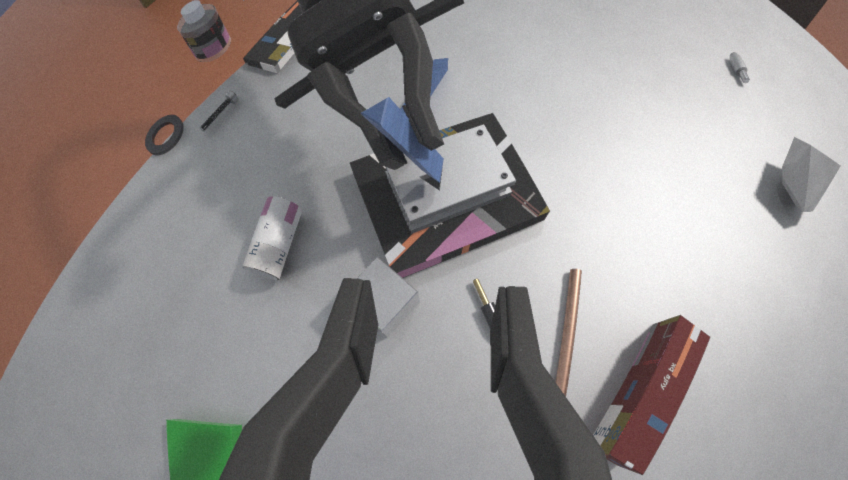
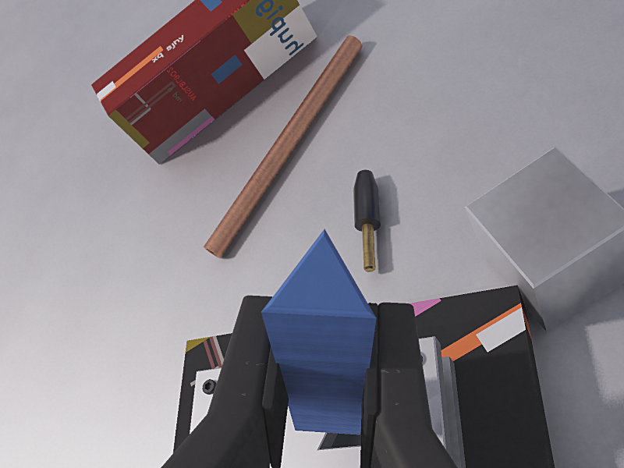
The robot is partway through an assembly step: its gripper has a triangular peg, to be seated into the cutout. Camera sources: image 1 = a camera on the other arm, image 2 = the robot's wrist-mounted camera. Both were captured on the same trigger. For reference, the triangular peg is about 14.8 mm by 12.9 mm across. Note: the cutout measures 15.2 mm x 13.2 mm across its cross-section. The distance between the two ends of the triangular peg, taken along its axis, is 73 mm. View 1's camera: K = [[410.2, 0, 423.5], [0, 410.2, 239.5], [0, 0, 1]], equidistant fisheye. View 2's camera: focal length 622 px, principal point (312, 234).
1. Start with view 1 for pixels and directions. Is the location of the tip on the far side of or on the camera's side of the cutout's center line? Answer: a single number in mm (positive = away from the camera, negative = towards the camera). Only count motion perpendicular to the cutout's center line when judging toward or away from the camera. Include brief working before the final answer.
View 1: tip at (435, 170), cutout at (433, 178)
View 2: tip at (328, 414), cutout at (347, 427)
Let g be the gap along the axis, d the offset away from view 1's camera, and s the offset to the right in view 1
s ≈ 1.1 mm
In view 1 it looks 4.3 mm out along the axis: 0.47 g + 0.88 d = 4.3
In view 2 it looks -0.2 mm across the axis (down is positive): 0.98 d + 0.21 s = -0.2
Solving: g = 10.0 mm, d = -0.4 mm
Answer: -0.4
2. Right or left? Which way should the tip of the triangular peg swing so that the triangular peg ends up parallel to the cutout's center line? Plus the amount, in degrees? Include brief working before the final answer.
Tip at (435, 170)
50 mm back along its center line: (398, 133)
If it were straight, that would be at (435, 119)
The difference has a component of 37.4 px left
At about 2.11 px/mm, that's 37.4 / 2.11 = 17.7 mm
Its back end leans asin(17.7 / 50) = 21° that way, so its tip points right
Answer: left, 21°
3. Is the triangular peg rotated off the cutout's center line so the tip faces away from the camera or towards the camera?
away
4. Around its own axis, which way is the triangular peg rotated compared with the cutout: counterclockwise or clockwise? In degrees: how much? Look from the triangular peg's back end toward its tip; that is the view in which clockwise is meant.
clockwise, 4°
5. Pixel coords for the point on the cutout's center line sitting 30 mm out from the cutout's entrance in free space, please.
(433, 151)
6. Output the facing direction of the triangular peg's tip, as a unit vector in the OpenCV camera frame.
[0.37, 0.21, 0.90]
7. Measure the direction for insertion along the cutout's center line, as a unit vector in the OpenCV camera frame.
[0.02, 0.34, 0.94]
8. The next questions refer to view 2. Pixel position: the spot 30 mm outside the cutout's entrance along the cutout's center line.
(294, 393)
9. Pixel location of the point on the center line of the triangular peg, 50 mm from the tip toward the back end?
(324, 341)
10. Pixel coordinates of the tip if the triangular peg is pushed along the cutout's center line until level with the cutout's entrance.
(344, 424)
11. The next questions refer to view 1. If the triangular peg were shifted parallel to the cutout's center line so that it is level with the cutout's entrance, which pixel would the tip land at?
(435, 179)
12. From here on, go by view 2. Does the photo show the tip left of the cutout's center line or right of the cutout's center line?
left
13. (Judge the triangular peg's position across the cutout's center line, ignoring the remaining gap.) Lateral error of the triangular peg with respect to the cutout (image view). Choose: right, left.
Left
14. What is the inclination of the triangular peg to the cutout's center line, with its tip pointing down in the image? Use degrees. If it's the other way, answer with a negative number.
-2
